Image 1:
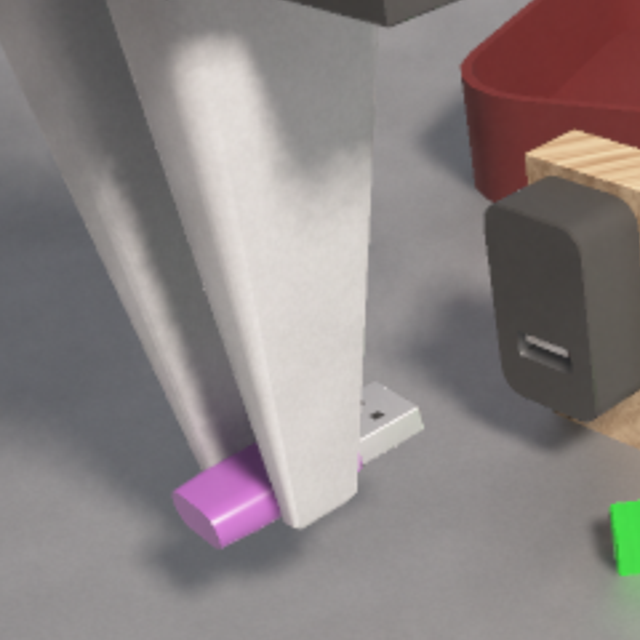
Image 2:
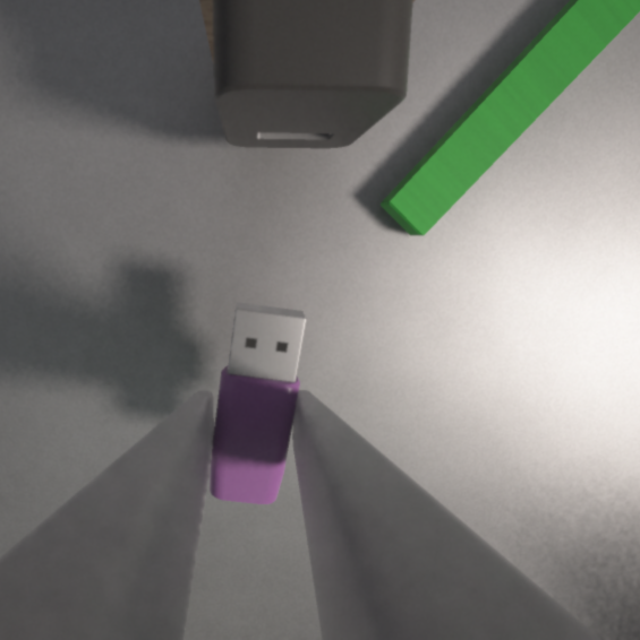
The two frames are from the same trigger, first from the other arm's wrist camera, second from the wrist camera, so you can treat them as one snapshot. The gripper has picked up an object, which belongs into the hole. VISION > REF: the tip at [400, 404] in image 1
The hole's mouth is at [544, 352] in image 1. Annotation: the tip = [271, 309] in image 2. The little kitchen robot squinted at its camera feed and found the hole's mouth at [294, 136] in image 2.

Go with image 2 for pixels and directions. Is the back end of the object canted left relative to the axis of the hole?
Yes

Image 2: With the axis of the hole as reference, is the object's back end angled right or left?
Left

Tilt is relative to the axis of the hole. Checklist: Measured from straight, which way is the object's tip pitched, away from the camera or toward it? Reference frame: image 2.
The tip is pitched 4.4° toward the camera.

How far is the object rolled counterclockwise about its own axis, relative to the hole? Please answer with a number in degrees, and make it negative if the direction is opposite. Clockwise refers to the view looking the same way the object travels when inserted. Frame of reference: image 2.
0.5

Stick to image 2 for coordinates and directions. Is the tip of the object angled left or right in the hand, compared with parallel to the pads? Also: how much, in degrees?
7.6 degrees right

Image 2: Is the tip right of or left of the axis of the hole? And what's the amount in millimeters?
3.6 mm left

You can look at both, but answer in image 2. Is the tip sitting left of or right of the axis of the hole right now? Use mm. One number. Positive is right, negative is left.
-3.6

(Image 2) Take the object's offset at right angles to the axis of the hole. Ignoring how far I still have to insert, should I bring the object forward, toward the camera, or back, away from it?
I should bring it back.

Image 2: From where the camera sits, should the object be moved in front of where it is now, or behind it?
behind
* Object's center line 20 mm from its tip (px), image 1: [292, 465]
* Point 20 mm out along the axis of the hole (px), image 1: [457, 404]
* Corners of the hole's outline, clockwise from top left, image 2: [257, 132], [335, 133], [329, 139], [257, 138]
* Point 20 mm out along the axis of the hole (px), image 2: [292, 258]
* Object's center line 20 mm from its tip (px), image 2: [255, 413]
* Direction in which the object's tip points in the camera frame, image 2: [0.14, -0.95, -0.28]
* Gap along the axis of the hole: 28.4 mm
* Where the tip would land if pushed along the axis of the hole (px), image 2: [272, 132]
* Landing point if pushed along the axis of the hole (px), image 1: [526, 330]
